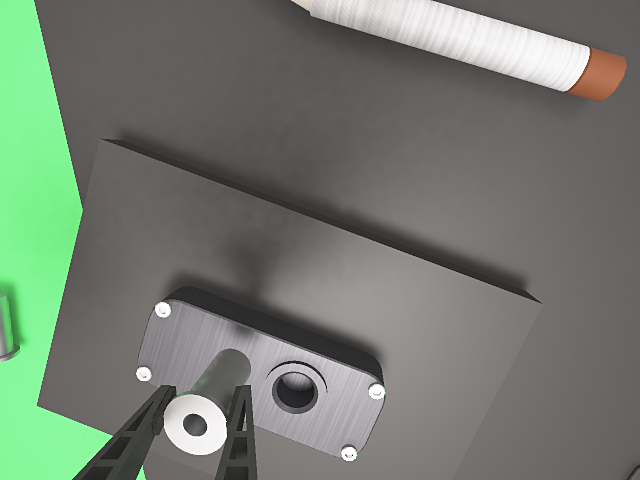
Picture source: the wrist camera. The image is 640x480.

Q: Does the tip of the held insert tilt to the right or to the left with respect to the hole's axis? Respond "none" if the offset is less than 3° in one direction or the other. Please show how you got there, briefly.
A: Tip at (232,366)
30 mm back along its center line: (198,420)
If it were straight, that would be at (202,420)
The difference has a component of 4.2 px to the left
At about 3.49 px/mm, that's 4.2 / 3.49 = 1.2 mm
Its rear end leans asin(1.2 / 30) = 2° that way, so its tip points to the right
Answer: none
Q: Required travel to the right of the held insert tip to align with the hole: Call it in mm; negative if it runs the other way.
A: 25.9
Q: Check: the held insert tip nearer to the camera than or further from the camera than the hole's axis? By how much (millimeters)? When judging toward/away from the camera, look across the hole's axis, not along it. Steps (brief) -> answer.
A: Tip at (232,366), hole at (294,393)
Gap along the axis ≈ 19.1 mm
Pushed straight in, it lands at (245,342)
Its miss has a component of 29.4 px nearer to the camera
Scale that way ≈ 2.23 px/mm
Offset = 29.4 / 2.23 = 13.2 mm
Answer: 13.2 mm nearer
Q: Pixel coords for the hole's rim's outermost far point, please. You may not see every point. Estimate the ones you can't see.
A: (288,409)
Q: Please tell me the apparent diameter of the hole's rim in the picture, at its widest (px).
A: 39
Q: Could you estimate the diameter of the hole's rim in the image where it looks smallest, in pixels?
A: 34
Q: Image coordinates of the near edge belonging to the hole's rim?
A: (301,376)
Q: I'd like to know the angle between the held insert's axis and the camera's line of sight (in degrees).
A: 34
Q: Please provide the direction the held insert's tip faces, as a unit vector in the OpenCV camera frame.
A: [0.14, -0.19, 0.97]
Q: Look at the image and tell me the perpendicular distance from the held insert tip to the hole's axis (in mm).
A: 29.1
